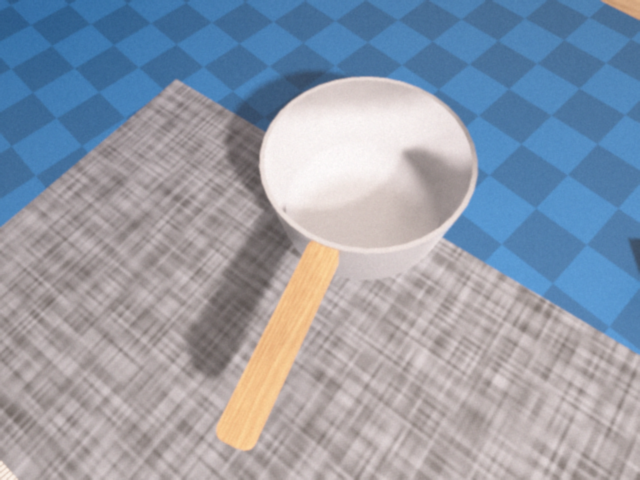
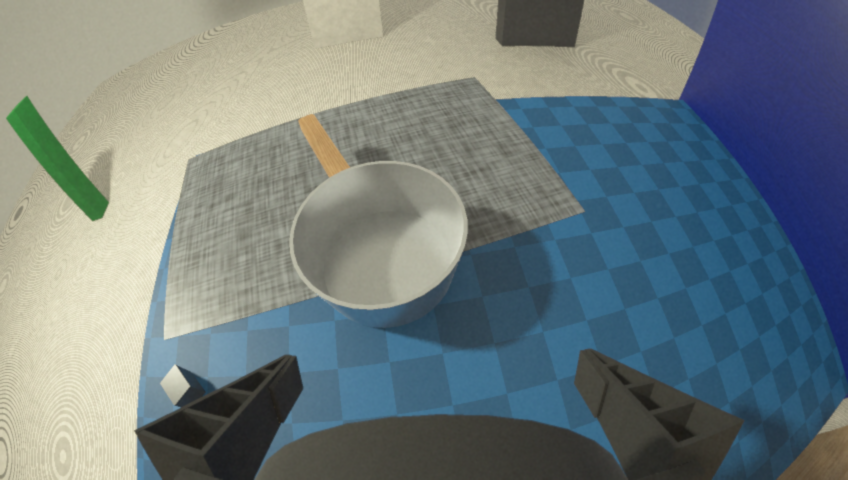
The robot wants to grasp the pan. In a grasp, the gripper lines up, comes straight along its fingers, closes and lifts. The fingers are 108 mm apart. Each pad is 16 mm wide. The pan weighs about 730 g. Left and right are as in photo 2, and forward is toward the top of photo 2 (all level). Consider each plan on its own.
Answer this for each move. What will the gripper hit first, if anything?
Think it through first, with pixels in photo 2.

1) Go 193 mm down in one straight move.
Path of the gripper's tip: [438, 376] to [439, 415]
Height above the table: 177 mm to -17 mm
After 172 mm, a finger hits the table at [504, 416].
Answer: The table

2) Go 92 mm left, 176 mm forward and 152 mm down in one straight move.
Path of the gripper's tip: [438, 376] to [346, 231]
Height above the table: 177 mm to 24 mm
After 166 mm, a finger hits the pan at [296, 263].
Answer: The pan
